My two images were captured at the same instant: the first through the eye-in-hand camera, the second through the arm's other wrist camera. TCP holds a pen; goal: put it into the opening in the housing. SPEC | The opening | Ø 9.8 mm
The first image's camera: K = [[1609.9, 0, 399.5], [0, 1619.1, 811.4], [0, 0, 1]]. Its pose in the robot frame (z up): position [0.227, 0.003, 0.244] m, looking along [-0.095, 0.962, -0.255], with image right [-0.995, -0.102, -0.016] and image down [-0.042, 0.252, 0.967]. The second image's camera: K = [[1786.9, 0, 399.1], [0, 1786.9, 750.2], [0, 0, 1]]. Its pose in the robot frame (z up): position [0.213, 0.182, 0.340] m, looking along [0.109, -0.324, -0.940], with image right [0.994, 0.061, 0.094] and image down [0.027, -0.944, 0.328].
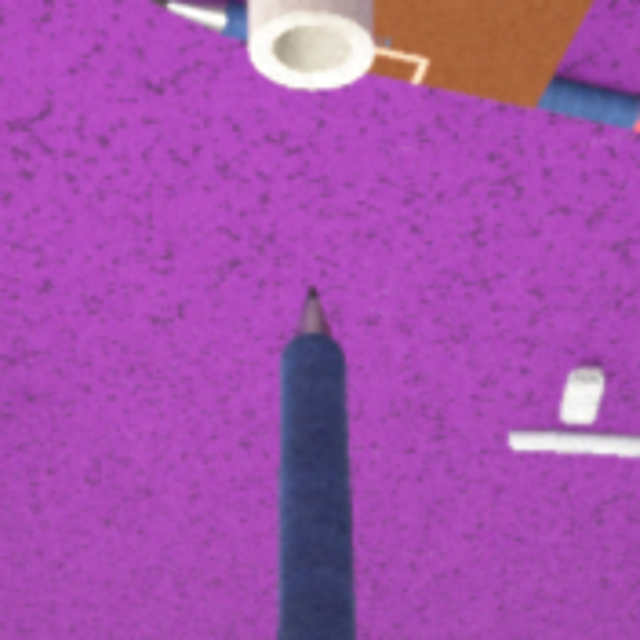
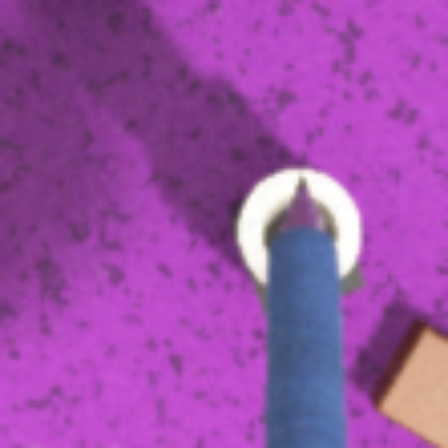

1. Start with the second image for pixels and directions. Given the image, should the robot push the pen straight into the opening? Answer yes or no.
No. Swing the pen's back end 34° up in the image, pivoting on its leading end. Shift the pen 4.5 mm down in the image. Then guide it straight in.
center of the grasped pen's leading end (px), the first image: [312, 288]
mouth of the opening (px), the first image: [312, 51]
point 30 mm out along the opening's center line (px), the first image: [313, 283]
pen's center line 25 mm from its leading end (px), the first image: [313, 404]
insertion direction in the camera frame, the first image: [-0.01, -0.99, 0.15]
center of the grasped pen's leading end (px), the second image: [302, 177]
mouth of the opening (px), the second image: [299, 233]
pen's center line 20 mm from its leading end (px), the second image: [303, 278]
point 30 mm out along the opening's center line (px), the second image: [301, 219]
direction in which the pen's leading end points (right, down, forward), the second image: [-0.04, -0.73, 0.68]
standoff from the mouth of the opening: 28.3 mm
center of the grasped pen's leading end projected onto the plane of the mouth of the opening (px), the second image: [300, 195]
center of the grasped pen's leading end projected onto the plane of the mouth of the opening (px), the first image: [310, 74]
